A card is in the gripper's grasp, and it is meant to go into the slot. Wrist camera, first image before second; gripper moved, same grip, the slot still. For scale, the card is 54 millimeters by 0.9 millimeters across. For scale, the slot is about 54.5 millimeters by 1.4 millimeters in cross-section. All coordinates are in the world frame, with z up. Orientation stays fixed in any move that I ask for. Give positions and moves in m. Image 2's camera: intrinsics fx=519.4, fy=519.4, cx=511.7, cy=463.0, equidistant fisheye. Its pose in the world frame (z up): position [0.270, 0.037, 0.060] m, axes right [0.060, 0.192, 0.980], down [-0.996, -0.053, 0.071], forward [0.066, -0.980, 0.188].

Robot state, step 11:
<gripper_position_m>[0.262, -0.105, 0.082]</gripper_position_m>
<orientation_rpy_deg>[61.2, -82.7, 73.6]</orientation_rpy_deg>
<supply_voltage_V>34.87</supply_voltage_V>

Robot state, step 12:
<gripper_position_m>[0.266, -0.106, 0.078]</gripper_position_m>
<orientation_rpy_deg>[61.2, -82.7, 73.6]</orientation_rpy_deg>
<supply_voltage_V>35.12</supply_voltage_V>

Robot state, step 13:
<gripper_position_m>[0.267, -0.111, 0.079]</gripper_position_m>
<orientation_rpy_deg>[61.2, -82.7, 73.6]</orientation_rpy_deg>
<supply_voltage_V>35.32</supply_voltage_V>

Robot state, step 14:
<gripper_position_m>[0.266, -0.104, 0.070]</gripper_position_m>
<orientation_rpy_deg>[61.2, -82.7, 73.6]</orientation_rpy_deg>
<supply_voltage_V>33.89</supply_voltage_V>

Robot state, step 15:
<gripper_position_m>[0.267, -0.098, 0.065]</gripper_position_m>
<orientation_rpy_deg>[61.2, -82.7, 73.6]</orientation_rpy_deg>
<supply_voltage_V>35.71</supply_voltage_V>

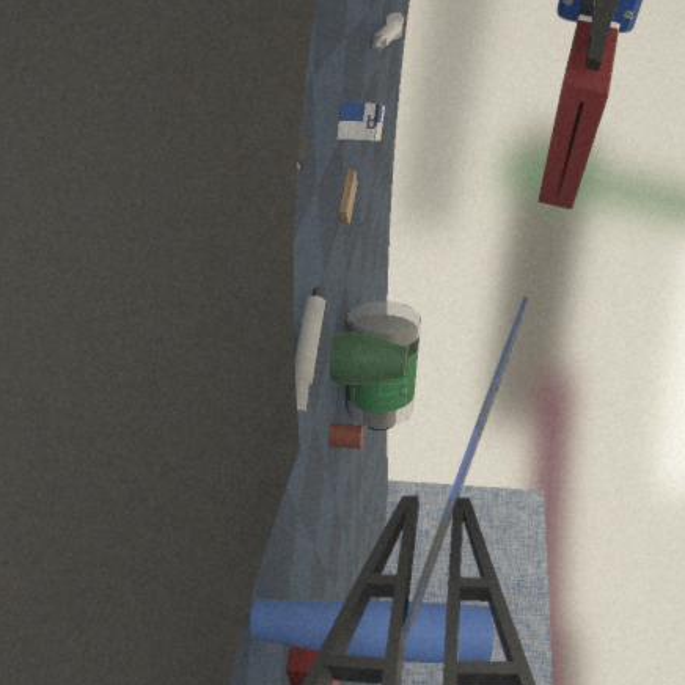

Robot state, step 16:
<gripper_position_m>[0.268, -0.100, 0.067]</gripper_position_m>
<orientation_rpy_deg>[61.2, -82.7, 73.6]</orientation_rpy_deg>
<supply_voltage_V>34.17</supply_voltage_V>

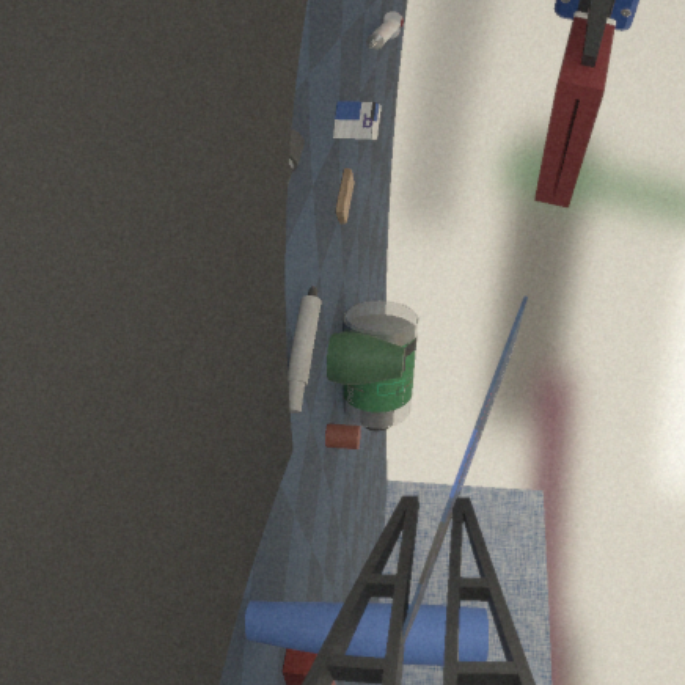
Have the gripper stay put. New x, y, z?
[0.268, -0.100, 0.067]

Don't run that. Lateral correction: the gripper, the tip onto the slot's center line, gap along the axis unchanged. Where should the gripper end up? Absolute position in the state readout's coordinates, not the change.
[0.267, -0.111, 0.071]
